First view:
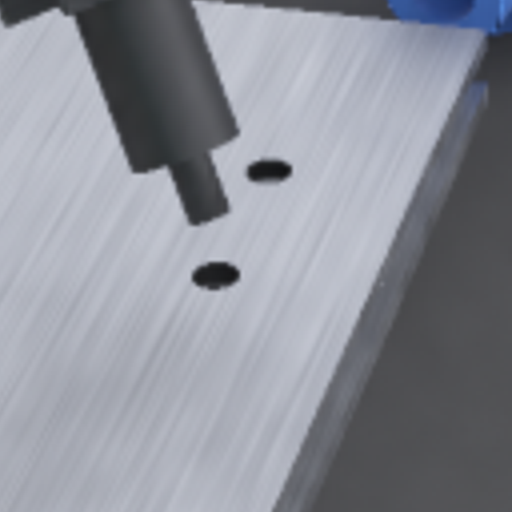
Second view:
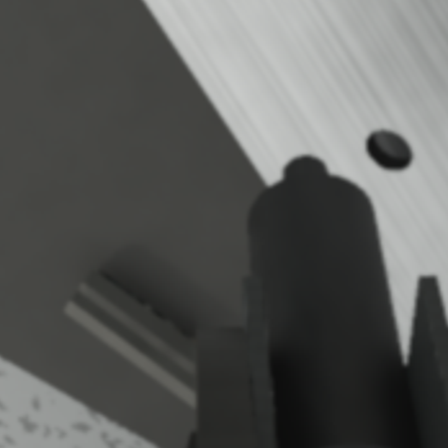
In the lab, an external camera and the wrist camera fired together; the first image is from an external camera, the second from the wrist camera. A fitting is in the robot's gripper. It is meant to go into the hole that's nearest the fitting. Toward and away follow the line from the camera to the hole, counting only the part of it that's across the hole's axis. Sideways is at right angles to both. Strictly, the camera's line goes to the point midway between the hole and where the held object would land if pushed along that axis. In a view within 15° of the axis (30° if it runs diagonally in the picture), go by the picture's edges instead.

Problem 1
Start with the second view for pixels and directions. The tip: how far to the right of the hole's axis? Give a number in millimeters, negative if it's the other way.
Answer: -6.2

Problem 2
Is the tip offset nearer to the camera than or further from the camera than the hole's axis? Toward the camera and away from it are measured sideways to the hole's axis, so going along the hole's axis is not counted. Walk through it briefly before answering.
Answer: The second view: tip at (304, 172), hole at (388, 150)
The first view: tip at (210, 218), hole at (216, 275)
Let g be the gap along the axis, d the offset away from the second view's camera, and s the offset to the right in the second view
s ≈ -6.2 mm
In the second view it looks 6.8 mm out along the axis: 0.66 g + 0.75 d + 0.02 s = 6.8
In the first view it looks -0.2 mm across the axis (right is positive): 0.98 d - 0.2 s = -0.2
Solving: g = 12.2 mm, d = -1.5 mm
Final answer: Nearer

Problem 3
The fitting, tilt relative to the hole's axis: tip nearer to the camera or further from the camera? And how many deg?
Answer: Further, 12 degrees

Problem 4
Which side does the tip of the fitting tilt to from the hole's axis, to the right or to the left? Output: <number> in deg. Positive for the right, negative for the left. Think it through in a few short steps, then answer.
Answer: Tip at (304, 172)
30 mm back along its center line: (334, 391)
If it were straight, that would be at (168, 363)
The difference has a component of 152.3 px to the right
At about 11.46 px/mm, that's 152.3 / 11.46 = 13.3 mm
Its tail end leans asin(13.3 / 30) = 26° that way, so its tip points to the left
Final answer: -26
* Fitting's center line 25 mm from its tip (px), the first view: (132, 8)
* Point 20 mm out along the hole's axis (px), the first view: (205, 128)
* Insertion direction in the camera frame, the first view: [0.00, 0.80, 0.60]
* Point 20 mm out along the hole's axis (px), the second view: (318, 260)
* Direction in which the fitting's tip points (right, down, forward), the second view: [-0.03, -0.55, 0.83]
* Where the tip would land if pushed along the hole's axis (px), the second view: (348, 111)
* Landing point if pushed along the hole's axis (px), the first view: (217, 306)

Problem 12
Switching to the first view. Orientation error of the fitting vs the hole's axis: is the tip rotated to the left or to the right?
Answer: Right
